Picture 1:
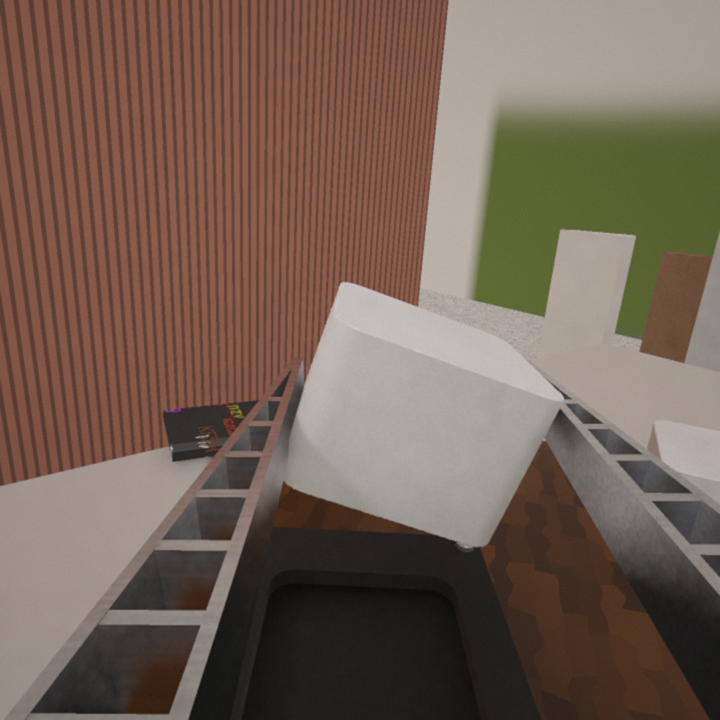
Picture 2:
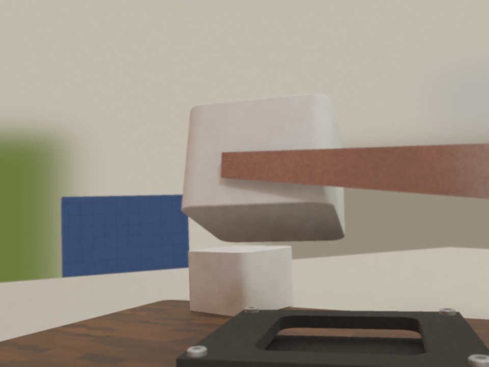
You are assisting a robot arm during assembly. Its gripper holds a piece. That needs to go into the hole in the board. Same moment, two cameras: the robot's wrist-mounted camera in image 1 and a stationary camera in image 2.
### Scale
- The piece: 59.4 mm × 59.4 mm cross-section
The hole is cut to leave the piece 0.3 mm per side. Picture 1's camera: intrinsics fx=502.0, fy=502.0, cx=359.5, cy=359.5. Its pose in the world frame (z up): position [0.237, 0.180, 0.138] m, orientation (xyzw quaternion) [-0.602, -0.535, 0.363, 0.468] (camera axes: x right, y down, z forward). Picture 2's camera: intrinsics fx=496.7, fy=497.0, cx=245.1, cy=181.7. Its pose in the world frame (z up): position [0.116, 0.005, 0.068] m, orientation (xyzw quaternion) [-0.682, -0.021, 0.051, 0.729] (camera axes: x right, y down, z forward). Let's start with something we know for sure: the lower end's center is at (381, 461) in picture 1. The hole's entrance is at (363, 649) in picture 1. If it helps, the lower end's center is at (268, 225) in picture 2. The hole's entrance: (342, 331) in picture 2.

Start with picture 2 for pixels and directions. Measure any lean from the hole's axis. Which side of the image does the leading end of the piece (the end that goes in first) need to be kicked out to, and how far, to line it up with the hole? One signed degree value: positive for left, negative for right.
-3°
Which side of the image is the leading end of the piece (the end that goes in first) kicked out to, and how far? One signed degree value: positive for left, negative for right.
3°
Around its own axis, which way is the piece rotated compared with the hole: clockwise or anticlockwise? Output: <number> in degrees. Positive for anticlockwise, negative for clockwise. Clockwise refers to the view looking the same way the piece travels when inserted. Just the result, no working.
0
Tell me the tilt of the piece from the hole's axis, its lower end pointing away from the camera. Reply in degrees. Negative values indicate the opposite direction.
-16
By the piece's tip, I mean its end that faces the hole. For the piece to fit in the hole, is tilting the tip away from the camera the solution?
Yes
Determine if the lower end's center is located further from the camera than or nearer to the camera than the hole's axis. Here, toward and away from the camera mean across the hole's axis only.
Further
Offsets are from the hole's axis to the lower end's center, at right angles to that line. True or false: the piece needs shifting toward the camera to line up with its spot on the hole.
True
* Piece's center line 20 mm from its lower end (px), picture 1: (406, 404)
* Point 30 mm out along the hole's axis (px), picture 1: (371, 558)
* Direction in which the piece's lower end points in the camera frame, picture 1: [-0.35, 0.89, 0.28]
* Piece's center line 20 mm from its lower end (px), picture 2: (269, 180)
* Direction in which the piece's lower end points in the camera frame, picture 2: [-0.04, 0.94, -0.34]
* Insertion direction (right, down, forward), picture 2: [0.04, 1.00, -0.07]
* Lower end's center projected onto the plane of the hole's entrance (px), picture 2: (272, 328)
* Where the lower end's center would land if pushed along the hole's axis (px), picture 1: (372, 575)
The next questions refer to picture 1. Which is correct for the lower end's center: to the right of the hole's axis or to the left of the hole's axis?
Right
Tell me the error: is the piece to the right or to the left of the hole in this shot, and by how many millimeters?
To the right, 1 millimeter
